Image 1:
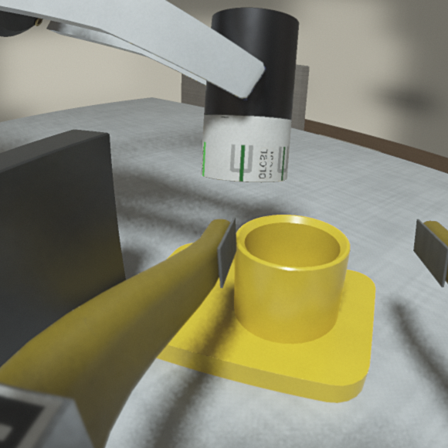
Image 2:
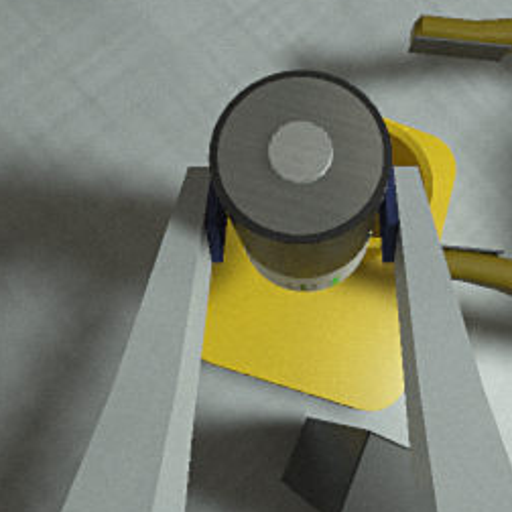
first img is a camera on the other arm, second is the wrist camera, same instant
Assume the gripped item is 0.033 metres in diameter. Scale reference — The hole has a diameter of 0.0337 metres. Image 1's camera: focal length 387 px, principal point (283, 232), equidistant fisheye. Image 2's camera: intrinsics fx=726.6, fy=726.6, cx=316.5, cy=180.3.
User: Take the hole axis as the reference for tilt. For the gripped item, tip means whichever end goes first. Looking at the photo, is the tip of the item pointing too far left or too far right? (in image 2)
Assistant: It's pointing too far right.
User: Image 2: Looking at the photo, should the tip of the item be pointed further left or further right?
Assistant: It should be pointed further left.
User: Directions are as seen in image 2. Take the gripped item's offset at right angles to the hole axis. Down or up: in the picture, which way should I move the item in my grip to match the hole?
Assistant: up
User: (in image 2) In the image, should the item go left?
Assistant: No
